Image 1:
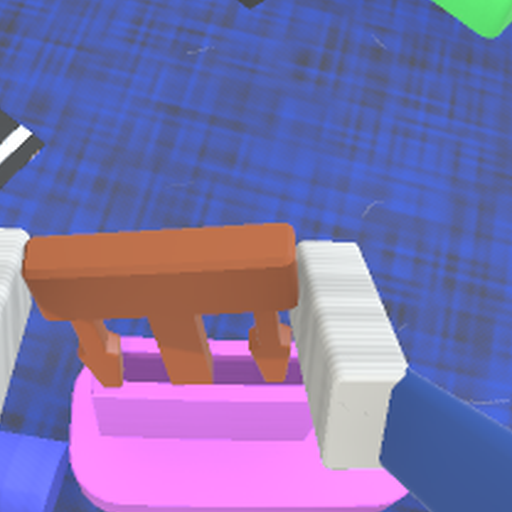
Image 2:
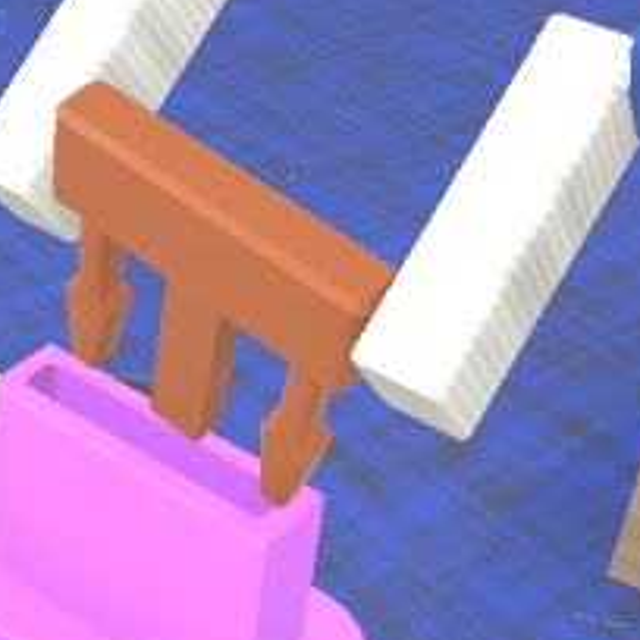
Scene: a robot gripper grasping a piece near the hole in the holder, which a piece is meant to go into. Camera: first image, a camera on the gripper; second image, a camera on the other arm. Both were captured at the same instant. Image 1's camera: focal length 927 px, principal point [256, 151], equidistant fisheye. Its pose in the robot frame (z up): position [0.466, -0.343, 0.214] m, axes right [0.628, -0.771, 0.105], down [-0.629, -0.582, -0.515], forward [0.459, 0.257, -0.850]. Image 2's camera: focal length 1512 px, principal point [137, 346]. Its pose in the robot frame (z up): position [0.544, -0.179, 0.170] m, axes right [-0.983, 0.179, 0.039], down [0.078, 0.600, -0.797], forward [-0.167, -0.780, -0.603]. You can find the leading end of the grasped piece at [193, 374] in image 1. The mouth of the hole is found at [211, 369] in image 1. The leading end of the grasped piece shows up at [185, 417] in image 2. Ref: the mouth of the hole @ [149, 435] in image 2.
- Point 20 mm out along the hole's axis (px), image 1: [219, 333]
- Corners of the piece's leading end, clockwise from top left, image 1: [104, 365], [284, 357], [285, 381], [102, 389]
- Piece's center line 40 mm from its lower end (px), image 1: [153, 248]
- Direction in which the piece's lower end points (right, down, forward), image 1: [0.09, 0.65, 0.75]
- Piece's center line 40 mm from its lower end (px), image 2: [223, 185]
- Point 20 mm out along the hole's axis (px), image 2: [157, 303]
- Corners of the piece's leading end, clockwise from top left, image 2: [70, 353], [96, 331], [306, 484], [281, 509]
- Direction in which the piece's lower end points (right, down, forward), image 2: [-0.07, 0.62, 0.78]
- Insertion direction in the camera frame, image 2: [-0.04, 0.80, 0.60]
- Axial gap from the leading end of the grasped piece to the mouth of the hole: 3.6 mm
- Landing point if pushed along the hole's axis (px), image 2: [183, 439]
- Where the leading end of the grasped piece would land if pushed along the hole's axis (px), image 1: [192, 380]
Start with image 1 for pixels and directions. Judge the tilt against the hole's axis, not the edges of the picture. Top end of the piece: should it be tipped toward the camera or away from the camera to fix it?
toward
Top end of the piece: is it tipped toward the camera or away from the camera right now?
away
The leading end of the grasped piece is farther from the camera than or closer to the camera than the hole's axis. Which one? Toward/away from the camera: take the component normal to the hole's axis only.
Closer
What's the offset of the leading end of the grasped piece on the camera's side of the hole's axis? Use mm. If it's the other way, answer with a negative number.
2.7
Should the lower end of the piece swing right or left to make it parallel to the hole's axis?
Left
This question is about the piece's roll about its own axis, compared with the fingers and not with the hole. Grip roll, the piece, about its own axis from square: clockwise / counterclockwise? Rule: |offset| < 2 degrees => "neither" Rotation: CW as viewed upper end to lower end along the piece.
neither
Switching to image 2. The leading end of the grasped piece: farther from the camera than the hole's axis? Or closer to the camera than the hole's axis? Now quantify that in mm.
Closer, 0.3 mm
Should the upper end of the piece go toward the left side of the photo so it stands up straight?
Yes
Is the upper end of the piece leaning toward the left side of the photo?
No
